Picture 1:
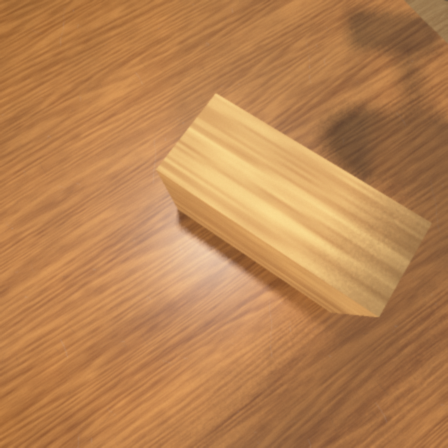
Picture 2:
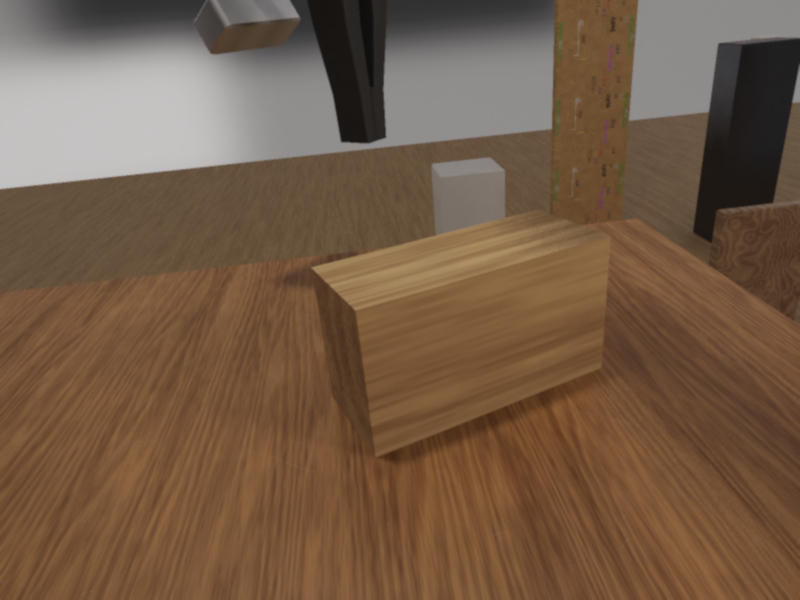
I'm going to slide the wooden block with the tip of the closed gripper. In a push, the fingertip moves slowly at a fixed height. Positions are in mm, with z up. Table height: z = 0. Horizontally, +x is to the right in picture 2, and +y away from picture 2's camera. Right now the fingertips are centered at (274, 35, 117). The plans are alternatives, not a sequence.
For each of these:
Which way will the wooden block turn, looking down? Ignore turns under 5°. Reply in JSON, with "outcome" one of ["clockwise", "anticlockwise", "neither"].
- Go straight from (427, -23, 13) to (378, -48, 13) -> {"outcome": "neither"}
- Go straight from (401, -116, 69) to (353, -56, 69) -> {"outcome": "anticlockwise"}
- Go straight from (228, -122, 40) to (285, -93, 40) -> {"outcome": "neither"}
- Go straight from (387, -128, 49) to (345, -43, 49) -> {"outcome": "anticlockwise"}
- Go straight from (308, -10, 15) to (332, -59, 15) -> {"outcome": "clockwise"}
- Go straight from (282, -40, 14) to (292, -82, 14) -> {"outcome": "anticlockwise"}
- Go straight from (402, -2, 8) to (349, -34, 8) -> {"outcome": "anticlockwise"}
